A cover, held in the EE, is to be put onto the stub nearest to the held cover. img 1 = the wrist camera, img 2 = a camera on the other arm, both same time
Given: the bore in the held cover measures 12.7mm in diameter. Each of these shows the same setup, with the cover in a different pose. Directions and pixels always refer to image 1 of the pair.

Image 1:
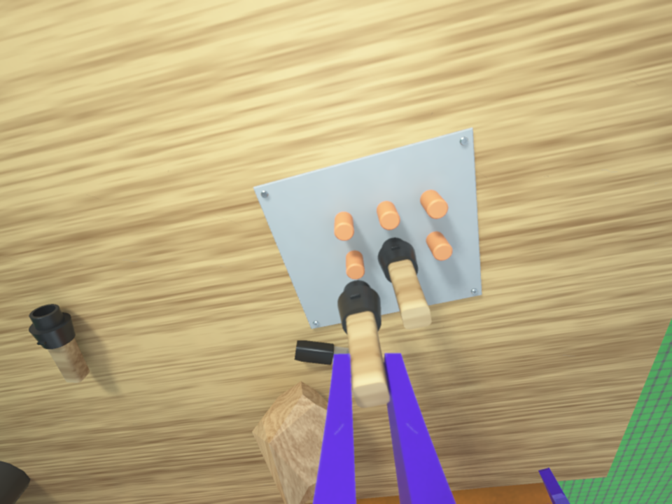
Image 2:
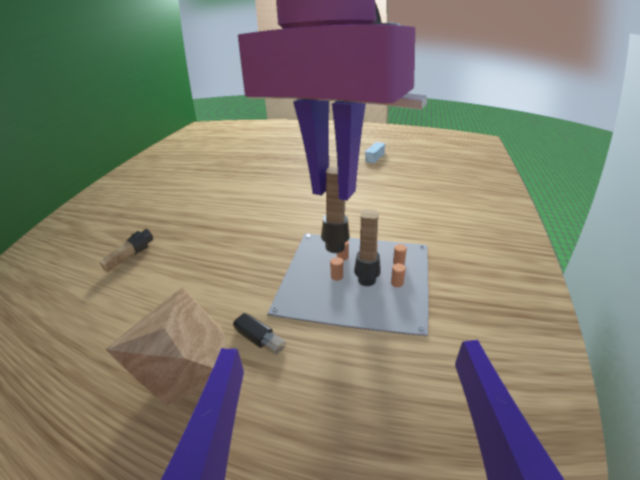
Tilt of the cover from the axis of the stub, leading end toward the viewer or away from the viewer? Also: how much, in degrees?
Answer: 2 degrees away
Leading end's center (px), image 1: (357, 291)
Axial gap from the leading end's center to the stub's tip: 16 mm

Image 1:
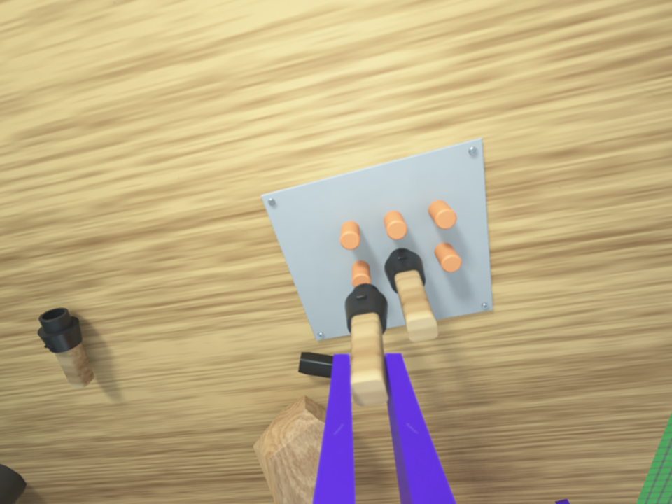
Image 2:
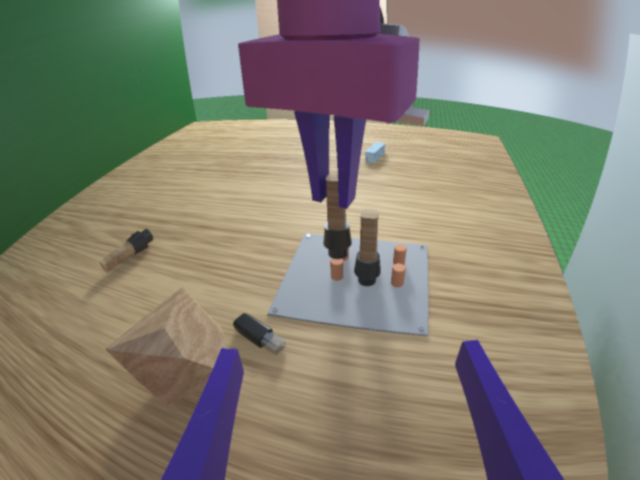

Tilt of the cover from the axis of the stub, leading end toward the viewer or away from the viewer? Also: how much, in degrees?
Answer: 2 degrees away
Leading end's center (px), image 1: (365, 295)
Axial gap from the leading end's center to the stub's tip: 10 mm

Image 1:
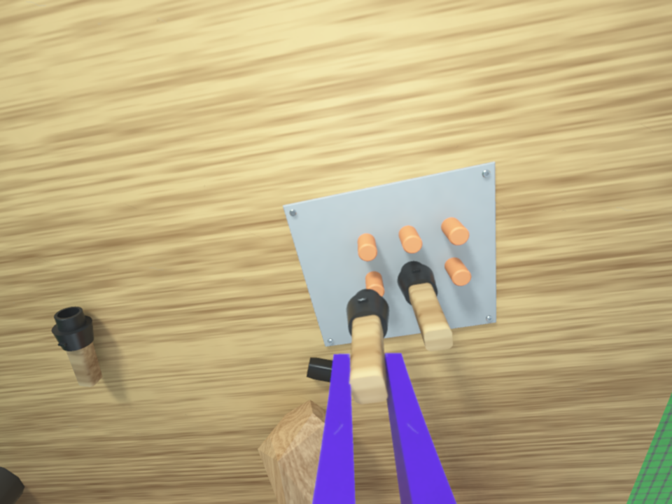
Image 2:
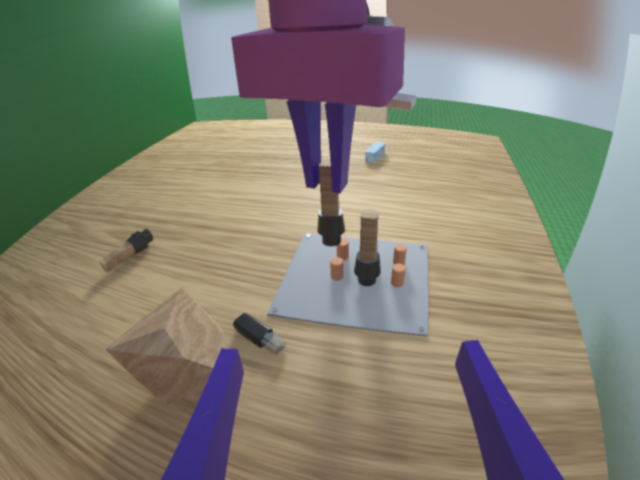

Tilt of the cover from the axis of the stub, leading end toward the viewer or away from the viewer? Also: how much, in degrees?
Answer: 5 degrees away
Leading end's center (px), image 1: (367, 301)
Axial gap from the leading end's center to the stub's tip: 16 mm
